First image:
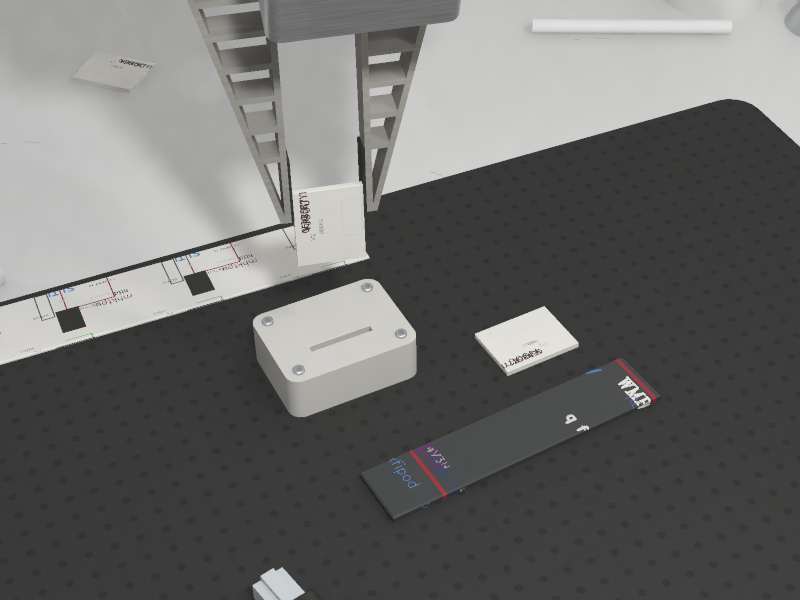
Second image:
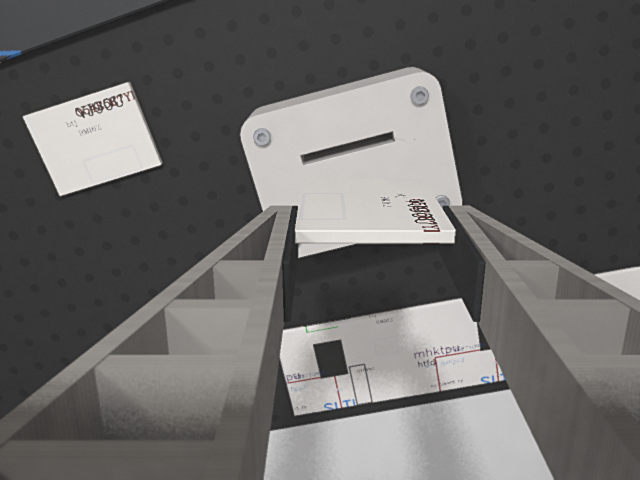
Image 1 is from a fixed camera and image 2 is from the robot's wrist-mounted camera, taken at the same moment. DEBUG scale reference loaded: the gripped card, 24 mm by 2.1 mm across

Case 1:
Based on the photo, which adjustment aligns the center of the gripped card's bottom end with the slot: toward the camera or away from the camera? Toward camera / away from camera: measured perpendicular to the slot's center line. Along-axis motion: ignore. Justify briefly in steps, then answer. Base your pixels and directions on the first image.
Leading end at (331, 260), slot at (340, 338)
Gap along the axis ≈ 38.6 mm
Pushed straight in, it lands at (336, 339)
Its miss has a component of 1.3 px toward the camera
Scale that way ≈ 1.87 px/mm
Offset = 1.3 / 1.87 = 0.7 mm
Final answer: away
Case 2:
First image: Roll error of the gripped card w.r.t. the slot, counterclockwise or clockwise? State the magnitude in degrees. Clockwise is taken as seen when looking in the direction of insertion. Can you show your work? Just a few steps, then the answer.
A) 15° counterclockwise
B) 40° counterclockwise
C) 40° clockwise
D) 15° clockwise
Across its leading end, its midline runs from (297, 265) to (365, 255)
Matched to the slot, that would run from (300, 270) to (362, 249)
So it's rolled about 15° clockwise
Final answer: D
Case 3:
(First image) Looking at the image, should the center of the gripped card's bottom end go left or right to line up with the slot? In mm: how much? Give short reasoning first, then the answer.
Leading end at (331, 260), slot at (340, 338)
Gap along the axis ≈ 38.6 mm
Pushed straight in, it lands at (336, 339)
Its miss has a component of 4.3 px left
Scale that way ≈ 2.72 px/mm
Offset = 4.3 / 2.72 = 1.6 mm
Final answer: 1.6 mm right
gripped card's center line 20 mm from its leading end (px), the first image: (328, 215)
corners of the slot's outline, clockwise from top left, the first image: (308, 346), (369, 325), (372, 329), (311, 351)
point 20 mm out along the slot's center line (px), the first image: (338, 297)
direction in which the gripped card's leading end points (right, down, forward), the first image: [0.02, 0.74, 0.67]
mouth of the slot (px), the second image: (347, 148)
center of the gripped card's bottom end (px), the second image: (362, 184)
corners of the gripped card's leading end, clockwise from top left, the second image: (302, 178), (423, 178), (422, 189), (302, 189)
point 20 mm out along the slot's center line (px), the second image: (350, 165)
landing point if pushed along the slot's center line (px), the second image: (354, 146)
